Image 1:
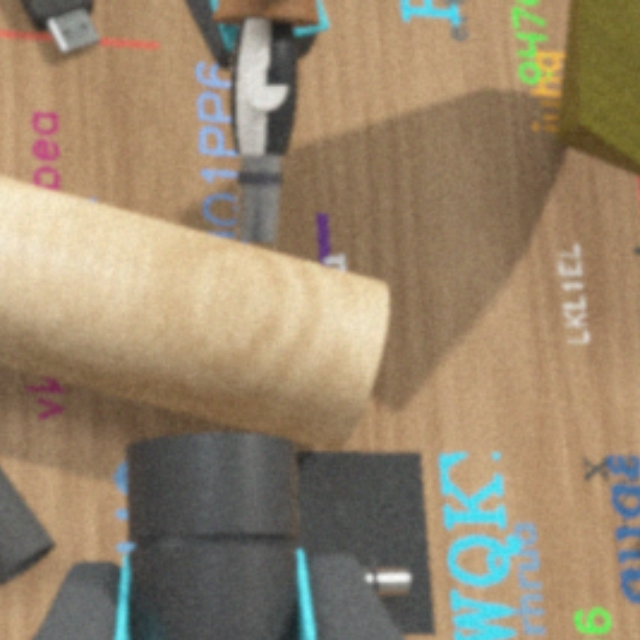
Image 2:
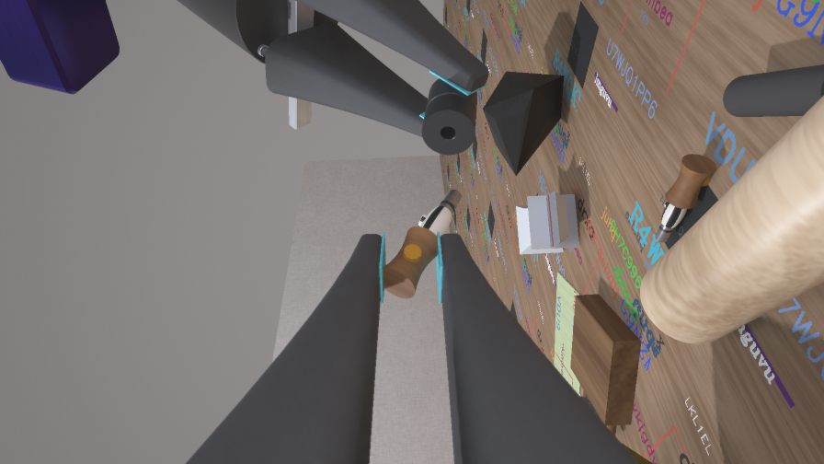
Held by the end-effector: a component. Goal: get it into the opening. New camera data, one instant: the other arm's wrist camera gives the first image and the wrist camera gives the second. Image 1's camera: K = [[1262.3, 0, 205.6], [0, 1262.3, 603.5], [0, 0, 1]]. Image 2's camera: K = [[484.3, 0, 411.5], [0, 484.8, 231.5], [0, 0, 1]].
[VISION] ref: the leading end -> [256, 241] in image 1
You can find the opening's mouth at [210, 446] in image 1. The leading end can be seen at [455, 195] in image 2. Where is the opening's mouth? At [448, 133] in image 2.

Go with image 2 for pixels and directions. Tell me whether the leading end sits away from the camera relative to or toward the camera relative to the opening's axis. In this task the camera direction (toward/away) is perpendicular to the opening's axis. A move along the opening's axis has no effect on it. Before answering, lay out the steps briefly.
Image 2: leading end at [455, 195], opening at [448, 133]
Image 1: leading end at [256, 241], opening at [210, 446]
Let g be the gap along the axis, d the offset away from image 2's camera, and s the offset to the right in image 2
s ≈ 4.5 mm
In image 2 it looks 18.4 mm out along the axis: 0.57 g + 0.82 d - 0.02 s = 18.4
In image 1 it looks 22.1 mm out along the axis: 0.99 g - 0.02 d - 0.14 s = 22.1
Solving: g = 23.1 mm, d = 6.5 mm
Final answer: away
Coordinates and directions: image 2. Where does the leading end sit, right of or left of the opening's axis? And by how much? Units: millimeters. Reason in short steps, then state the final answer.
Leading end at [455, 195], opening at [448, 133]
Gap along the axis ≈ 23.1 mm
Pushed straight in, it lands at [459, 150]
Its miss has a component of 13.3 px right
Scale that way ≈ 2.96 px/mm
Offset = 13.3 / 2.96 = 4.5 mm
Final answer: right, 4.5 mm
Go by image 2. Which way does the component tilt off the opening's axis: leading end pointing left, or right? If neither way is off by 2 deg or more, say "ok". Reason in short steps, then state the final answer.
Leading end at [455, 195]
30 mm back along its center line: [411, 261]
If it were straight, that would be at [447, 270]
The difference has a component of 37.6 px left
At about 3.7 px/mm, that's 37.6 / 3.7 = 10.2 mm
Its back end leans asin(10.2 / 30) = 20° that way, so its leading end points right
Final answer: right
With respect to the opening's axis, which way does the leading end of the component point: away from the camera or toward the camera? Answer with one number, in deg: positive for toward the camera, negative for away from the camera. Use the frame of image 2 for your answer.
1
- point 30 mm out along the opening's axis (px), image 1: [203, 161]
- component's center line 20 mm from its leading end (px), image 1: [266, 41]
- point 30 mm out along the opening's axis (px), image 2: [440, 193]
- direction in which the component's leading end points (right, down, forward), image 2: [0.46, -0.65, 0.61]
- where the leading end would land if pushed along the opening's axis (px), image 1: [262, 452]
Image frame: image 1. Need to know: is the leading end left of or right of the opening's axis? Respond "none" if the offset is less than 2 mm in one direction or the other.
right
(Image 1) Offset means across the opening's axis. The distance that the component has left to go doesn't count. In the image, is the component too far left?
No
